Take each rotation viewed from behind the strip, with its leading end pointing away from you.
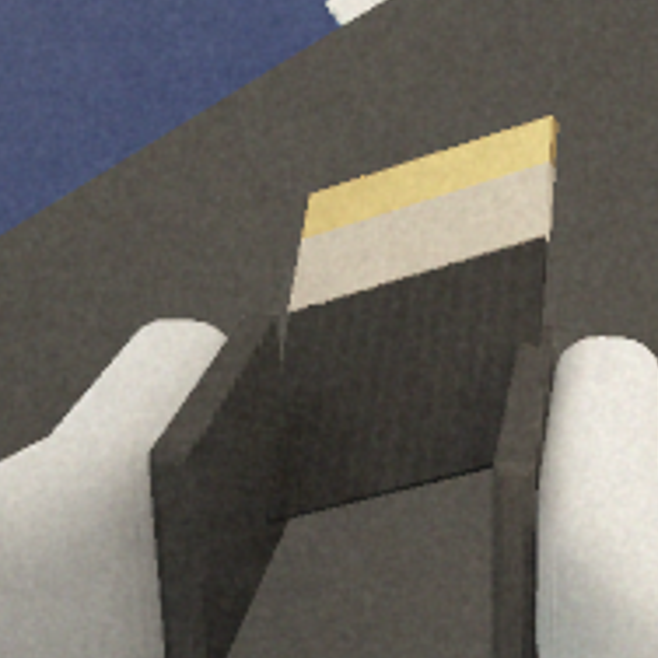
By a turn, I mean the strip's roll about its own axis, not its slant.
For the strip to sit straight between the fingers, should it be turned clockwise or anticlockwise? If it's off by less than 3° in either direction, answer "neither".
clockwise
